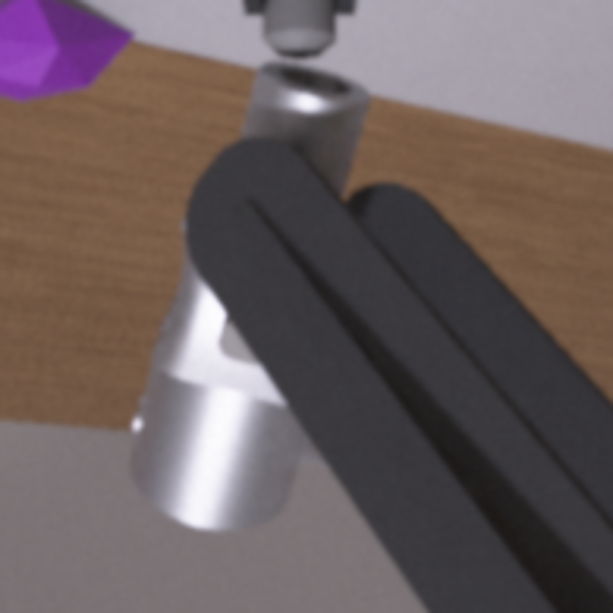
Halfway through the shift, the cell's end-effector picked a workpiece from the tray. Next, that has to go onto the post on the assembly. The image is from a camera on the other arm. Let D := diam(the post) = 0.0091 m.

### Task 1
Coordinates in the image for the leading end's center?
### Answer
[315, 80]

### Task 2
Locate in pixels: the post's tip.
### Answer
[299, 54]

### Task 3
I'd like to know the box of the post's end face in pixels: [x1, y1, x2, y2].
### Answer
[277, 48, 322, 59]

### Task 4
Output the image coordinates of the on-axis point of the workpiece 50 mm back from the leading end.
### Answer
[224, 424]

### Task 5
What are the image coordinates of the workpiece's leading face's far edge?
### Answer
[321, 68]

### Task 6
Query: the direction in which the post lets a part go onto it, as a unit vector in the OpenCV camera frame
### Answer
[0.00, -0.99, 0.11]

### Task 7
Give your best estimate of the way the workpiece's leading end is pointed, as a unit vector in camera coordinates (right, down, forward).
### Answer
[0.25, -0.91, -0.34]

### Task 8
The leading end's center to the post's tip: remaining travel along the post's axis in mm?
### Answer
3.6 mm

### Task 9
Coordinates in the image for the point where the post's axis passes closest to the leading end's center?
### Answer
[299, 82]

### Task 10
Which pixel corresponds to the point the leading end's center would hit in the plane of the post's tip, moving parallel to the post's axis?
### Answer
[315, 51]

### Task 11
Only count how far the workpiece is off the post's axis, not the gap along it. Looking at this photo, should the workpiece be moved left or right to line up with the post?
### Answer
It should be moved left.

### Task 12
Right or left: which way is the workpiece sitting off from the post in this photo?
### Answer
right

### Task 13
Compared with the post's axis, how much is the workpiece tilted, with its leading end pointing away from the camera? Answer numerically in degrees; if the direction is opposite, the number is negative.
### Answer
-27

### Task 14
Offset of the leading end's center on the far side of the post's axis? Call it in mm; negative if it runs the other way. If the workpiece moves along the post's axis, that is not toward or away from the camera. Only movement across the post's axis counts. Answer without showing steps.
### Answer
-1.2

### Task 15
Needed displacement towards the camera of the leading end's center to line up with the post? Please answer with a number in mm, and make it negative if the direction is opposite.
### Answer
-1.2

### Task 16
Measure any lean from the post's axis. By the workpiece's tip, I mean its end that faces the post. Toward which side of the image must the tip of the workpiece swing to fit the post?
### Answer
Left

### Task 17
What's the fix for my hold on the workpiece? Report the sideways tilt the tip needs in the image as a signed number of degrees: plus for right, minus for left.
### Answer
-14°
